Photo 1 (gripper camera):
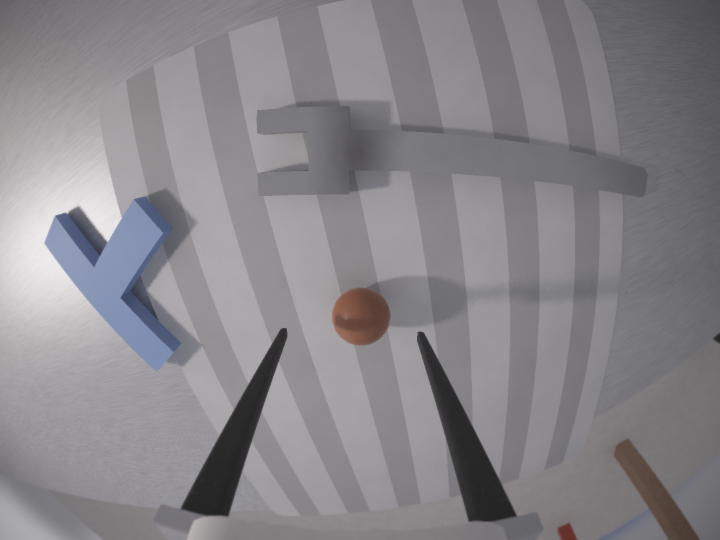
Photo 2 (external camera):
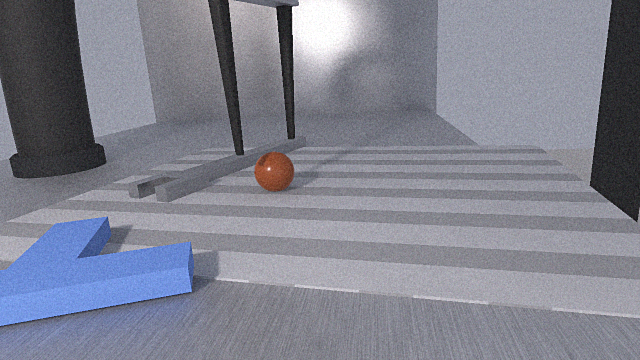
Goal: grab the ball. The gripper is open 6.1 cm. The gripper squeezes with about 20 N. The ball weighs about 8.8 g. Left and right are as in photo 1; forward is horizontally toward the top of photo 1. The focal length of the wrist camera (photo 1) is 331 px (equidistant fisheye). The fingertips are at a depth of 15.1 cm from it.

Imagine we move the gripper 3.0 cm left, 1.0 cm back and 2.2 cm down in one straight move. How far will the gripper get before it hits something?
About 1.9 cm
